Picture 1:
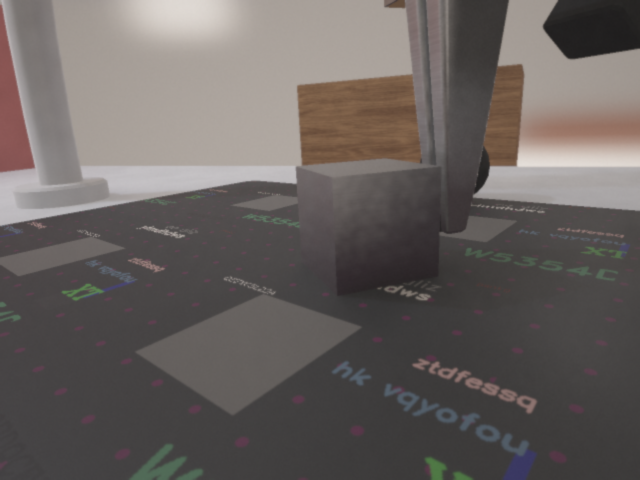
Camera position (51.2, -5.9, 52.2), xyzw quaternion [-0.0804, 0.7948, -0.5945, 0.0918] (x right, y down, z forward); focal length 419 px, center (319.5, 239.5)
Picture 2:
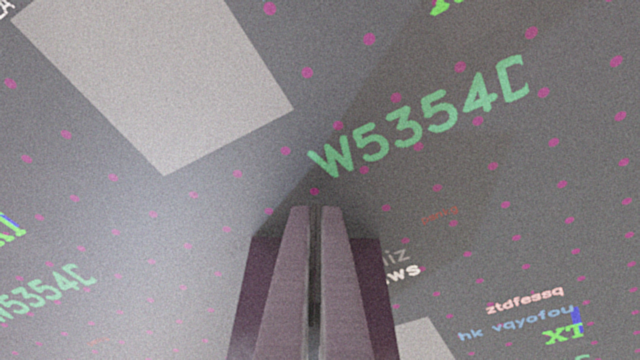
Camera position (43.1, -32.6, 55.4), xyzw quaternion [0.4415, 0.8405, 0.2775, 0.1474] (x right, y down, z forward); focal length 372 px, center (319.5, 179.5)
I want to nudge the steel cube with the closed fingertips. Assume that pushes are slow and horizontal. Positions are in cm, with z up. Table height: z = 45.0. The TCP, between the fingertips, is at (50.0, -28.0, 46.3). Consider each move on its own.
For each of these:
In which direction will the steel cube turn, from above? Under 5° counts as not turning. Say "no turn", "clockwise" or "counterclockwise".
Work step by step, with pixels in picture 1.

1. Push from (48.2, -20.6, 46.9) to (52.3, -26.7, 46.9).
Center of mass: (364, 219)
Path: (513, 269) to (402, 224)
Looking along the push, its line passes 2.2 cm right of the center of mass.
Pushing on the right turns it counterclockwise.
Answer: counterclockwise

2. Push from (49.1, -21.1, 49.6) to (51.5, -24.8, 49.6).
Center of mass: (364, 219)
Path: (487, 190) to (417, 177)
Looking along the push, its line passes 1.8 cm right of the center of mass.
Pushing on the right turns it counterclockwise.
Answer: counterclockwise

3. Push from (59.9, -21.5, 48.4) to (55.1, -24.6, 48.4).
Center of mass: (364, 219)
Path: (211, 219) to (337, 204)
The line of the push goes through the center of mass.
That leaves almost no lever to turn it.
Answer: no turn

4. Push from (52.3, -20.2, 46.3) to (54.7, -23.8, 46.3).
Center of mass: (364, 219)
Path: (392, 285) to (345, 253)
Looking along the push, its line passes 1.4 cm left of the center of mass.
Pushing on the left turns it clockwise.
Answer: clockwise

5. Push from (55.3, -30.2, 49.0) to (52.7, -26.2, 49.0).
Center of mass: (364, 219)
Path: (352, 174) to (392, 184)
Looking along the push, its line passes 1.6 cm left of the center of mass.
Pushing on the left turns it clockwise.
Answer: clockwise

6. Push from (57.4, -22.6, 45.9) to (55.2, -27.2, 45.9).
Center of mass: (364, 219)
Path: (280, 267) to (348, 239)
Looking along the push, its line passes 1.8 cm left of the center of mass.
Pushing on the left turns it clockwise.
Answer: clockwise

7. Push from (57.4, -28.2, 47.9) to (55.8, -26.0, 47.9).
Center of mass: (364, 219)
Path: (310, 200) to (329, 208)
Looking along the push, its line passes 1.1 cm right of the center of mass.
Pushing on the right turns it counterclockwise.
Answer: counterclockwise

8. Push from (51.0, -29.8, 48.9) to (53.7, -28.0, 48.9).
Center of mass: (364, 219)
Path: (428, 176) to (375, 182)
Looking along the push, its line passes 2.1 cm right of the center of mass.
Pushing on the right turns it counterclockwise.
Answer: counterclockwise
